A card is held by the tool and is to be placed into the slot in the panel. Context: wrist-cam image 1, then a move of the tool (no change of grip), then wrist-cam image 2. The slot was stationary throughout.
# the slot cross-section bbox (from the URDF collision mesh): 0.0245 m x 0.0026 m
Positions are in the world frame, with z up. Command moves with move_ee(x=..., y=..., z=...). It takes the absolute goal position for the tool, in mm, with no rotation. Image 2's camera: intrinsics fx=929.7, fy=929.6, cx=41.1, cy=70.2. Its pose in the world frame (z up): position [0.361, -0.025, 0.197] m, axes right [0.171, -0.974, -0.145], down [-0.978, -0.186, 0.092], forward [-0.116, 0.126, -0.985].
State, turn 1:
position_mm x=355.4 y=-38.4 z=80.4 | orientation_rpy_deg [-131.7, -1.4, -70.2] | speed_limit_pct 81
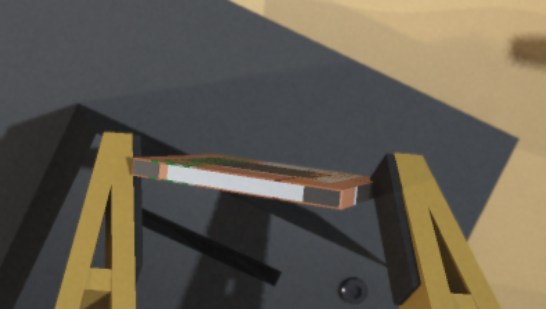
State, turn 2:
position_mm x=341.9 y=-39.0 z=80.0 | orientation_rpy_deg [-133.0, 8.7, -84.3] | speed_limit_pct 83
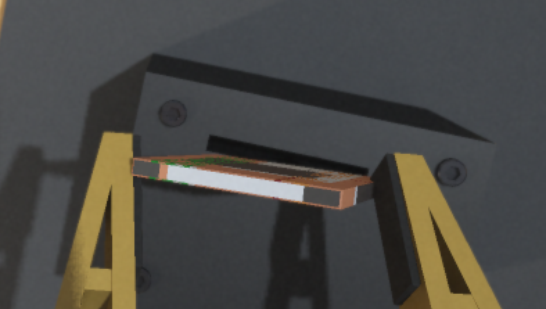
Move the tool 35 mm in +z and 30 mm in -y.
move_ee(x=341.9, y=-69.0, z=115.0)
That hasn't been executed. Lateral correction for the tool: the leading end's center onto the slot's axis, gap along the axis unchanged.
move_ee(x=341.7, y=-39.0, z=80.0)
